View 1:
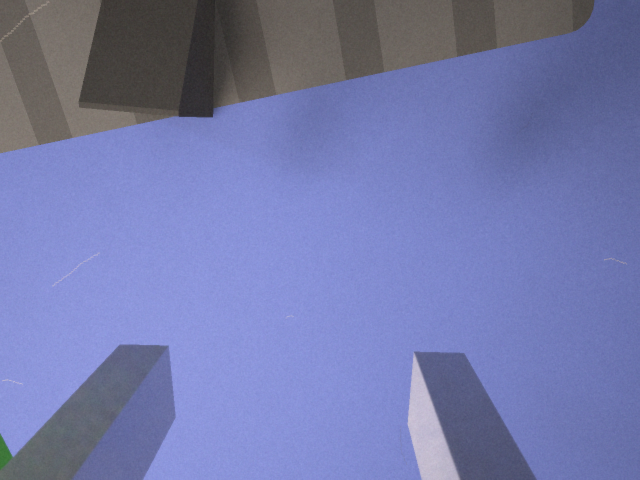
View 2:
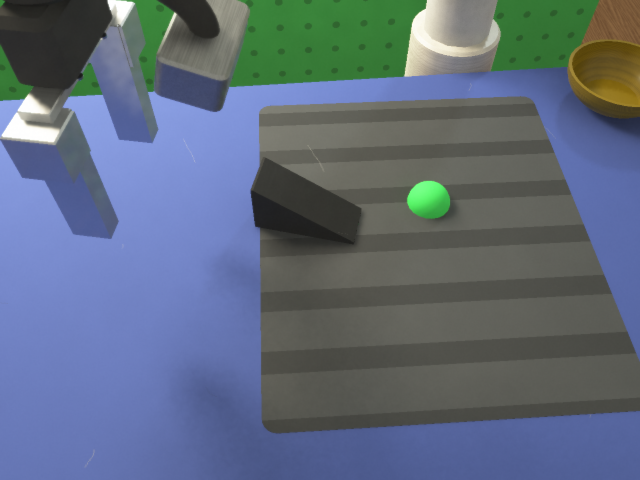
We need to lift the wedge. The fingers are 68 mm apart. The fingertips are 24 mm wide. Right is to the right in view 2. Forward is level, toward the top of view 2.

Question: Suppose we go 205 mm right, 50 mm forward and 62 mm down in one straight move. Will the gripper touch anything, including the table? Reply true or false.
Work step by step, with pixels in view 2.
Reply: Path of the gripper's tip: (119, 178) to (413, 186)
Height above the table: 94 mm to 31 mm
Nothing is in the way.
Answer: false
